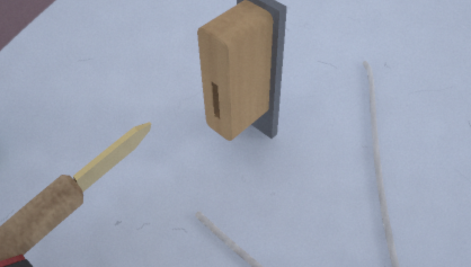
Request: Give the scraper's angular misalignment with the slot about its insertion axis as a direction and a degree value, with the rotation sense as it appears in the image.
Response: clockwise 21.2 deg

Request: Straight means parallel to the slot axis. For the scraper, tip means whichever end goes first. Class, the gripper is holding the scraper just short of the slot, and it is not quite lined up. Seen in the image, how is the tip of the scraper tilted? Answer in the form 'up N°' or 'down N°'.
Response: up 1.6°

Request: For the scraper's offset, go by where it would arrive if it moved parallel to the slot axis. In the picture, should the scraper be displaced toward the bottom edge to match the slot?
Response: Yes

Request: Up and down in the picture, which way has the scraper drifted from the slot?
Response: Up

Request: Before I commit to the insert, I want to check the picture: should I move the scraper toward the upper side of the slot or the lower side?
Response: Move it toward the lower side in the picture.

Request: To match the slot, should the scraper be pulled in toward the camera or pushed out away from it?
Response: Pulled in

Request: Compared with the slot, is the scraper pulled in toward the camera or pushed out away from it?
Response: Pushed out
